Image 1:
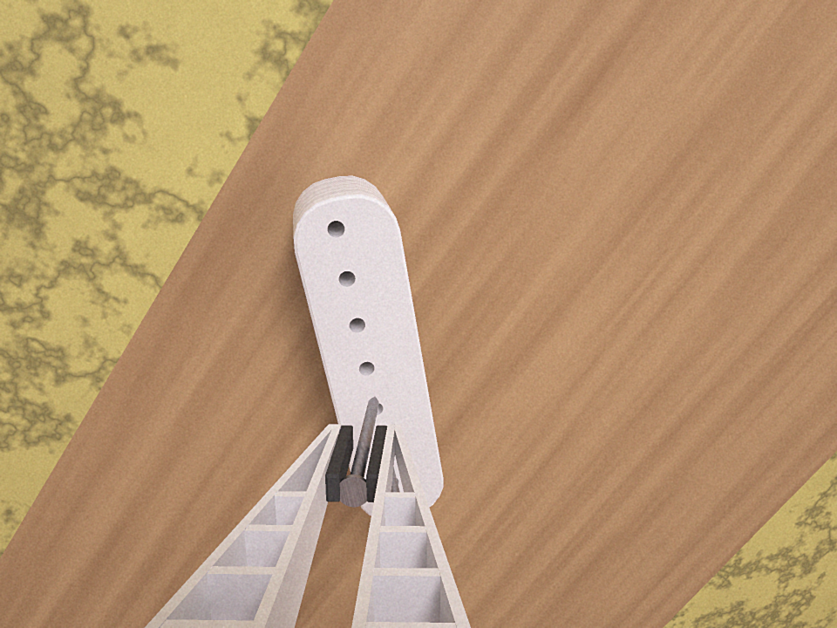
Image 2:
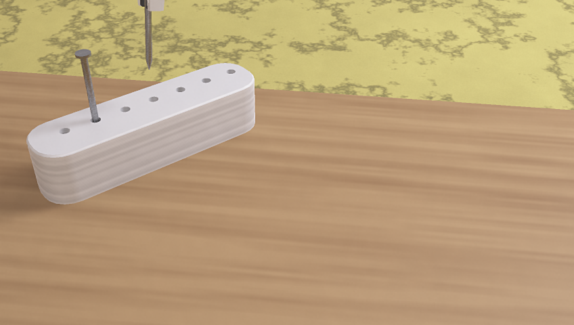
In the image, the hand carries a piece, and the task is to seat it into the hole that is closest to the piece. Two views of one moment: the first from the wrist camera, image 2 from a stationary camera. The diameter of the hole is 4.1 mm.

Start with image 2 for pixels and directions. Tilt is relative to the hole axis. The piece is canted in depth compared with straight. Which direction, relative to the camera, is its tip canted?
Toward the camera

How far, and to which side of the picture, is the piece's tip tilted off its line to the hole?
5.9° to the left

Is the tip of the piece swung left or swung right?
It's swung left.
